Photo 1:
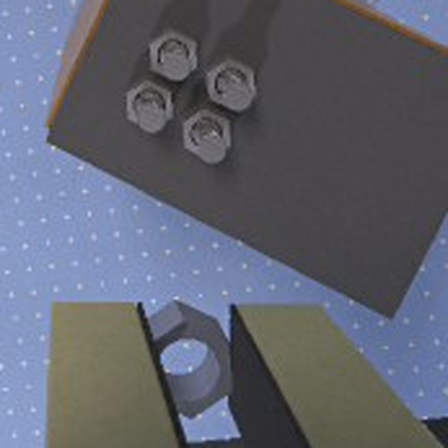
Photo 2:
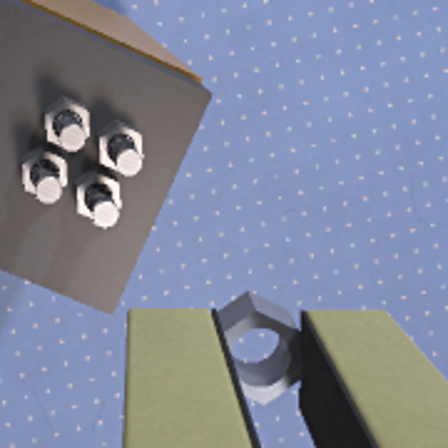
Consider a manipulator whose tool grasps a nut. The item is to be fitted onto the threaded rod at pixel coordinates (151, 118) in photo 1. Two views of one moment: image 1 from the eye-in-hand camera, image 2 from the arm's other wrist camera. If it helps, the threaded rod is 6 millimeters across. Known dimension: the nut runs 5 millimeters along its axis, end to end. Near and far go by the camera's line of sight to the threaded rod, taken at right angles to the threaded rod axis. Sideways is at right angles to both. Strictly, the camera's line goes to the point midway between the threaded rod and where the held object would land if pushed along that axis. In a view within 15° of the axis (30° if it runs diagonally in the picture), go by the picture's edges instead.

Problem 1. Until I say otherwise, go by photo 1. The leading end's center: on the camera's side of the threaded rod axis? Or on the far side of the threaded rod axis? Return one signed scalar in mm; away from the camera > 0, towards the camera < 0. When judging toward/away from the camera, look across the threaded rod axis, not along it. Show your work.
Photo 1: leading end at [178, 344], threaded rod at [151, 118]
Photo 2: leading end at [251, 334], threaded rod at [129, 163]
Let g be the gap along the axis, d the offset away from photo 1's camera, and s the offset to the right in photo 1
s ≈ -1.3 mm
In photo 1 it looks 25.5 mm out along the axis: 0.28 g + 0.96 d + 0.01 s = 25.5
In photo 2 it looks 24.5 mm out along the axis: 0.36 g - 0.87 d - 0.33 s = 24.5
Solving: g = 76.9 mm, d = 4.1 mm
Answer: 4.1
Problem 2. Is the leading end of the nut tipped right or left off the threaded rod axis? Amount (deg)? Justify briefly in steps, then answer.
Leading end at [178, 344]
10 mm back along its center line: [198, 397]
If it were straight, that would be at [185, 397]
The difference has a component of 11.9 px right
At about 9.55 px/mm, that's 11.9 / 9.55 = 1.2 mm
Its back end leans asin(1.2 / 10) = 7° that way, so its leading end points left
Answer: 7° left
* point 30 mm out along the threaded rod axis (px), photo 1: [160, 169]
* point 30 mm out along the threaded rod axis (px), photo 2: [160, 218]
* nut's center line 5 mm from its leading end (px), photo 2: [259, 357]
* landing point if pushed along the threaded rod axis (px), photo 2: [132, 143]
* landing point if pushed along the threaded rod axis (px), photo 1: [148, 139]
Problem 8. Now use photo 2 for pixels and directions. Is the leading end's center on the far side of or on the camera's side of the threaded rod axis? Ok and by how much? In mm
3.3 mm to the camera's side
